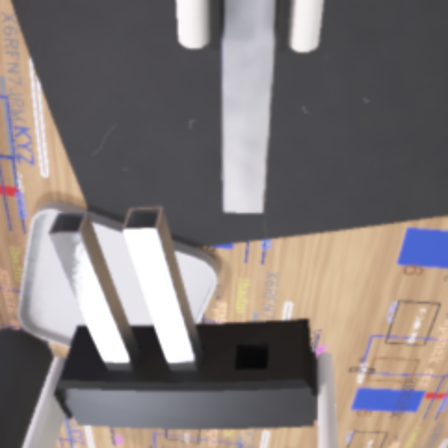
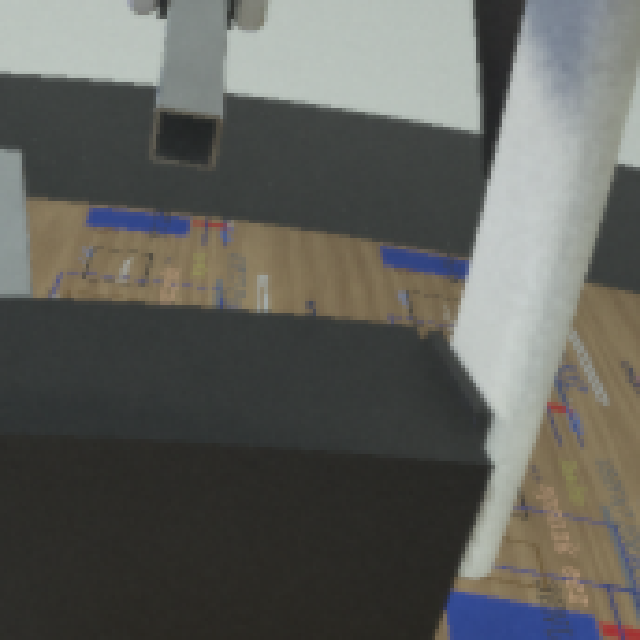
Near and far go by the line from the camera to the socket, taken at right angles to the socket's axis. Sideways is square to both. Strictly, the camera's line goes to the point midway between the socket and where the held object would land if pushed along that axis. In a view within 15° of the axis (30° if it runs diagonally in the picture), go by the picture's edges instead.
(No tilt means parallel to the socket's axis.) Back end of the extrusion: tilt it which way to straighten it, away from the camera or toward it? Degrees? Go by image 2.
Away from the camera, 9°
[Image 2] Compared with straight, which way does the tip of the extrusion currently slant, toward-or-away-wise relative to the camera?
Away from the camera
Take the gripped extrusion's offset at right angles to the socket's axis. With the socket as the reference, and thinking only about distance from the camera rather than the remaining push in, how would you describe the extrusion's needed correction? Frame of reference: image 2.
Further from the camera
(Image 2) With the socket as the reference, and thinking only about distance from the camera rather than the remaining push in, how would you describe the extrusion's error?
Closer to the camera than the target
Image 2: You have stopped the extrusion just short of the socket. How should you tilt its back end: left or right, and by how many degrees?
Left, 14°
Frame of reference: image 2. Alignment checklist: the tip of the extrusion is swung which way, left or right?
left
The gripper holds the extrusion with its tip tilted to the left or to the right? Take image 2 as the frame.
The tip is tilted to the left.
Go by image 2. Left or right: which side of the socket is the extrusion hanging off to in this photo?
right
